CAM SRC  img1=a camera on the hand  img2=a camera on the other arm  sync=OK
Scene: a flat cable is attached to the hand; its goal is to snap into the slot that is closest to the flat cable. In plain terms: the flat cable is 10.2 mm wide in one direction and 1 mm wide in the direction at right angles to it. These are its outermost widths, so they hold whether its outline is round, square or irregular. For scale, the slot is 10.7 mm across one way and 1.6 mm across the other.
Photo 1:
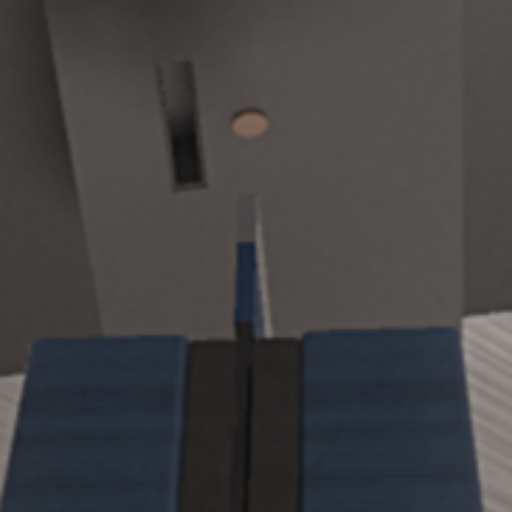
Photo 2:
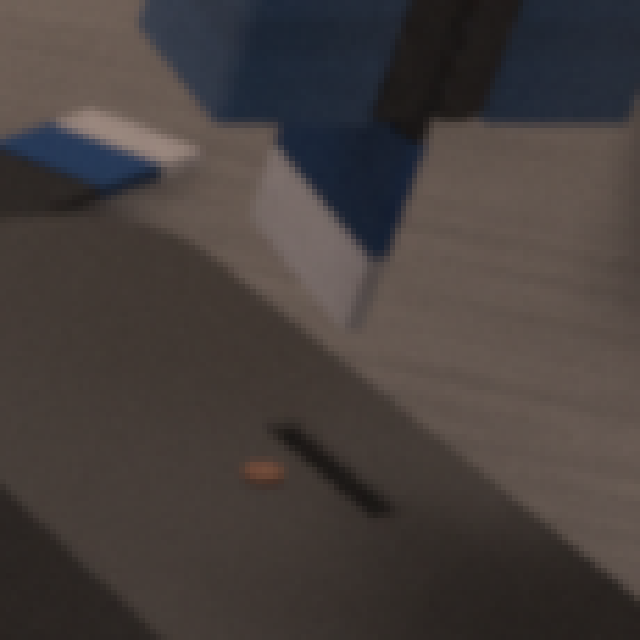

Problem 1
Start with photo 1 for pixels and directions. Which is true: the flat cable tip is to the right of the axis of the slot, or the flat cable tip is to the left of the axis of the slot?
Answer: right
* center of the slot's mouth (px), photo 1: [181, 128]
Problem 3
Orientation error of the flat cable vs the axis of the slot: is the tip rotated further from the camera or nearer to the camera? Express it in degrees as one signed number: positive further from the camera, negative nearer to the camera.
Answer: 11
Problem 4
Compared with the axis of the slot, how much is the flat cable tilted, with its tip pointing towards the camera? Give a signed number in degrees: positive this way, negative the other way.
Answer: -11
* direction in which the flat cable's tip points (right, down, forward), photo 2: [-0.16, 0.75, 0.64]
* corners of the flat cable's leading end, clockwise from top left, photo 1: [238, 192], [257, 192], [271, 331], [253, 332]
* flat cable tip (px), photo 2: [304, 273]
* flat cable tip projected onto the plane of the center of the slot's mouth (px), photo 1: [234, 116]
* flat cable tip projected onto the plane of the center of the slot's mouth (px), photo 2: [282, 479]
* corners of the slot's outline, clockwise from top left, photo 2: [269, 426], [297, 422], [402, 509], [373, 514]
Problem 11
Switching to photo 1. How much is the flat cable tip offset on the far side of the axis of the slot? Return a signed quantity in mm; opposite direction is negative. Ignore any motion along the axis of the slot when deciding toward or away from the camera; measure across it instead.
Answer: -0.4
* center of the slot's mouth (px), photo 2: [335, 467]
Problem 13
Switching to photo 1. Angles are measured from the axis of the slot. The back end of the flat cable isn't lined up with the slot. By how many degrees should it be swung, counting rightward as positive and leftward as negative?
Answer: +7°
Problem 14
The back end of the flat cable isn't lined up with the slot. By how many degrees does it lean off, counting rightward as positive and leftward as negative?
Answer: -7°
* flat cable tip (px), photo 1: [255, 263]
